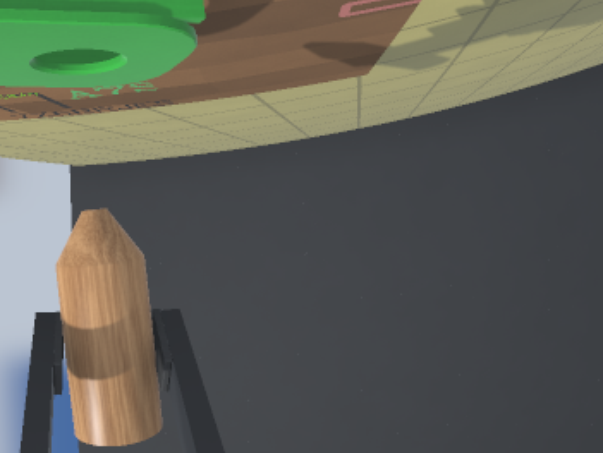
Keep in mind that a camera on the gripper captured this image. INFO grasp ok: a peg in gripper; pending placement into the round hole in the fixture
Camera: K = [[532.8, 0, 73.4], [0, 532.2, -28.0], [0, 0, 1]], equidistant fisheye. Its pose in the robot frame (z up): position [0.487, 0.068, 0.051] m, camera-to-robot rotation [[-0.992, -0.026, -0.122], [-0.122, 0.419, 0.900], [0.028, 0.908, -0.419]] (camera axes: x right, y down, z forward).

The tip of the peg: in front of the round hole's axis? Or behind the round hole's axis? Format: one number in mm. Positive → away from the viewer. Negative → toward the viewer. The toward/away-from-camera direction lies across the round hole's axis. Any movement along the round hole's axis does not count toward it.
9.4
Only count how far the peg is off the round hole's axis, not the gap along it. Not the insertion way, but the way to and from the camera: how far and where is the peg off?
9.4 mm too far from the camera
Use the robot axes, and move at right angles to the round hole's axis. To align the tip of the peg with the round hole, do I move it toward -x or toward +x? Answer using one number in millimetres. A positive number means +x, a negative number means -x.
3.9
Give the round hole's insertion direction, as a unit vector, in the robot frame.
[0.00, 0.00, -1.00]
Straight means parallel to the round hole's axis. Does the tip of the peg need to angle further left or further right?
Further right
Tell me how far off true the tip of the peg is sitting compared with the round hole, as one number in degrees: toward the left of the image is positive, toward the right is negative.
4°
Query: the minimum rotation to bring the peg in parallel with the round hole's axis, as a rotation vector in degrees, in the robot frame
[-1, 4, 0]
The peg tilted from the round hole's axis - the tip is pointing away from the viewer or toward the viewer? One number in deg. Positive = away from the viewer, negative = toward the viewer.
0
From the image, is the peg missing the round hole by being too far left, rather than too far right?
No
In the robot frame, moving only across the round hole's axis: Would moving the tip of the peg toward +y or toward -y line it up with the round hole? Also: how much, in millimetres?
-y, 8.9 mm
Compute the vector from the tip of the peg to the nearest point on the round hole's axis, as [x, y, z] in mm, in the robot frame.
[3.9, -8.9, 0.0]
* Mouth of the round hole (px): [78, 63]
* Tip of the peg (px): [94, 209]
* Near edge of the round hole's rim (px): [77, 50]
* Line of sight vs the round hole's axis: 75°
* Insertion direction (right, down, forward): [-0.03, -0.91, 0.42]
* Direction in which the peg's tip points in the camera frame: [-0.10, -0.90, 0.42]
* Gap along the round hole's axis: 33.5 mm
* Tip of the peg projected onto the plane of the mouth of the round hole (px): [89, 72]
